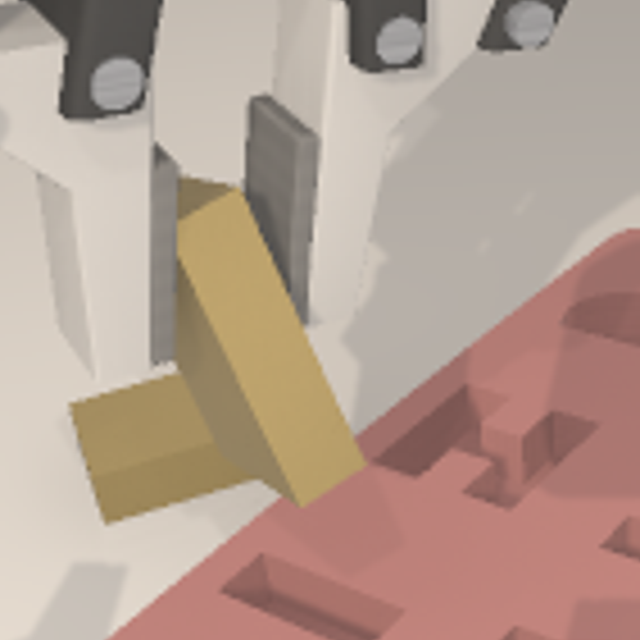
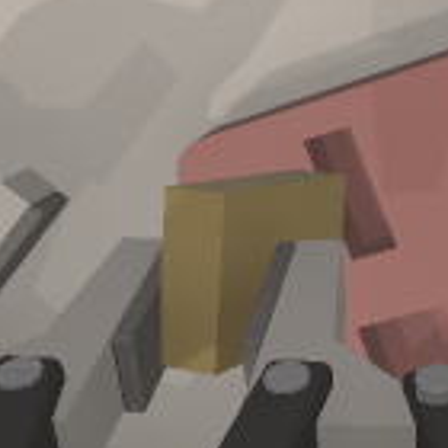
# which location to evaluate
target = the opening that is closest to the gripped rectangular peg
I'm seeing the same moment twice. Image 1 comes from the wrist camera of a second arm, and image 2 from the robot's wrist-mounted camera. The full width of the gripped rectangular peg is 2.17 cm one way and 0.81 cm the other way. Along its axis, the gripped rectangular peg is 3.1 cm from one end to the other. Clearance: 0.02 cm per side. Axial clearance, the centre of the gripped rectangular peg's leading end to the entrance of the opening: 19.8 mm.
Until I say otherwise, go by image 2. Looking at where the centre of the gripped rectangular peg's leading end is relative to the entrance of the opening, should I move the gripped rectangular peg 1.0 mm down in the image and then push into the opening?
Not yet. That move goes the wrong way. Tilt the gripped rectangular peg's rear end 10° right and 13° down in the image, pivoting on its leading end. Roll it 21° counterclockwise, as seen from its rear end. Shift the gripped rectangular peg 1.0 mm up in the image. Then guide it straight in.
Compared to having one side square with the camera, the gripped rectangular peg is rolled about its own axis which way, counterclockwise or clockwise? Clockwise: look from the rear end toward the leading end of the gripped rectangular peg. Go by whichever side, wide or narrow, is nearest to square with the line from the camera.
Clockwise
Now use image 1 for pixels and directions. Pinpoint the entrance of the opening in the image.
x=309, y=600
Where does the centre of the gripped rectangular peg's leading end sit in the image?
x=290, y=460
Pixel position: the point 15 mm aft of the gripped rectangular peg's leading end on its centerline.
x=232, y=340
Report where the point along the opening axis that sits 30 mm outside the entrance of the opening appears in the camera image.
x=268, y=376
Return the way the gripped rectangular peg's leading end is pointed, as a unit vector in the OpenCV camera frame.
[0.32, 0.79, 0.51]
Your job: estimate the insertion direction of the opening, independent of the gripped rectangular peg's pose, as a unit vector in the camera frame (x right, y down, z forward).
[0.05, 0.80, 0.60]
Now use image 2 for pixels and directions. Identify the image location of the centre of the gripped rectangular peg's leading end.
x=316, y=244
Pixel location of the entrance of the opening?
x=350, y=194
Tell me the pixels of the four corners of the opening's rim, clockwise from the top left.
x=302, y=140, x=349, y=125, x=397, y=247, x=352, y=260
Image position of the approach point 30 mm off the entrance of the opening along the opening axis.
x=290, y=265
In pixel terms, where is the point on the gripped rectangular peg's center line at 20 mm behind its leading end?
x=242, y=265
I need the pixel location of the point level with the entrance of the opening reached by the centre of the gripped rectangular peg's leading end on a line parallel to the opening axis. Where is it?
x=353, y=200
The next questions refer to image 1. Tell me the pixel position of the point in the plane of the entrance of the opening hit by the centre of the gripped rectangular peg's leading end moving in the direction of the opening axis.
x=316, y=603
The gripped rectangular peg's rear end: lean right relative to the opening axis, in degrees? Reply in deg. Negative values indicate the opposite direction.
-15
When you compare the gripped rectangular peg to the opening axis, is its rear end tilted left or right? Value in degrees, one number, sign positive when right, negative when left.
-15
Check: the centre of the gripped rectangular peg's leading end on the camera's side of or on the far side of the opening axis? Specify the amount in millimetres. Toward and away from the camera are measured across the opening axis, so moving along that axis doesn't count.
0.7 mm to the camera's side
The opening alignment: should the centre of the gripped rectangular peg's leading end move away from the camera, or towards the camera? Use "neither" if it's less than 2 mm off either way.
neither
